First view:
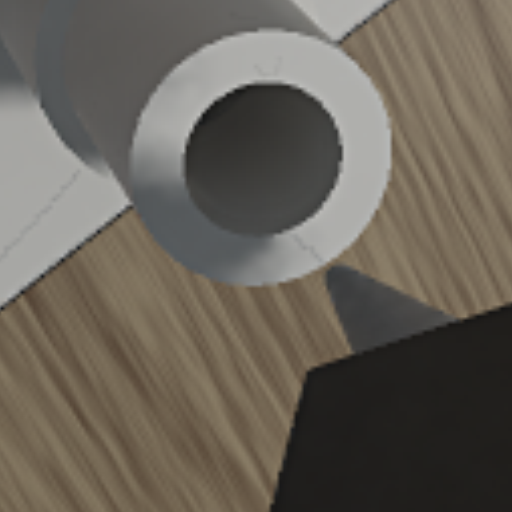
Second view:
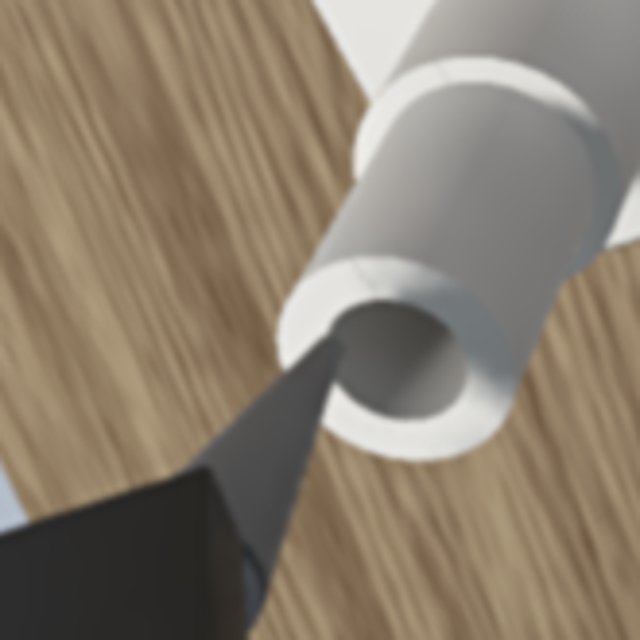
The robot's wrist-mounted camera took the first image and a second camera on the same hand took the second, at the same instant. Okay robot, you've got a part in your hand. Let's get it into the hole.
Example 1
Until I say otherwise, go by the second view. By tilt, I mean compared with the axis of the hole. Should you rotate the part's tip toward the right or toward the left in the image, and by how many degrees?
Toward the left, 2°
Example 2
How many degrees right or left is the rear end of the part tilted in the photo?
2° left.
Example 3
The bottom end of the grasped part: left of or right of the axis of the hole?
left
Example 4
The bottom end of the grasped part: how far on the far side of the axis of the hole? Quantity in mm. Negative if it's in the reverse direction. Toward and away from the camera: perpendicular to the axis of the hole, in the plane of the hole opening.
-5
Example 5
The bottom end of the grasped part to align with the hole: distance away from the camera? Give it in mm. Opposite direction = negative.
5
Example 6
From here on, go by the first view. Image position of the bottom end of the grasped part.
[338, 278]
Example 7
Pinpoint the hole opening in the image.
[263, 160]
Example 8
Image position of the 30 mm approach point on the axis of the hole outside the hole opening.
[396, 327]
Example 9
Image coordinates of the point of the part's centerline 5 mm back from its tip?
[363, 305]
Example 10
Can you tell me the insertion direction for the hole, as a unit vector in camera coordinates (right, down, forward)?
[-0.35, -0.35, 0.87]
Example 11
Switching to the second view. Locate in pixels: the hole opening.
[394, 361]
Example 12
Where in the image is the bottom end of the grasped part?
[330, 346]
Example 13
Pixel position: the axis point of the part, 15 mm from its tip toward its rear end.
[248, 478]
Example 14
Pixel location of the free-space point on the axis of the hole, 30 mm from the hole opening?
[257, 635]
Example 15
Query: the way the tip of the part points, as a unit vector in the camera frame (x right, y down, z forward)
[0.42, -0.61, 0.68]
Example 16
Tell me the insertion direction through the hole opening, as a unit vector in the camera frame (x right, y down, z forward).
[0.38, -0.61, 0.69]
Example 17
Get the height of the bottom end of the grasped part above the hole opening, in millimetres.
8 mm
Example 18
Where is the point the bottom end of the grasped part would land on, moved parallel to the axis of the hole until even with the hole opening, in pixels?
[363, 286]
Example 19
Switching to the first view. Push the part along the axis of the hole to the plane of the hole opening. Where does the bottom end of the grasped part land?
[308, 238]
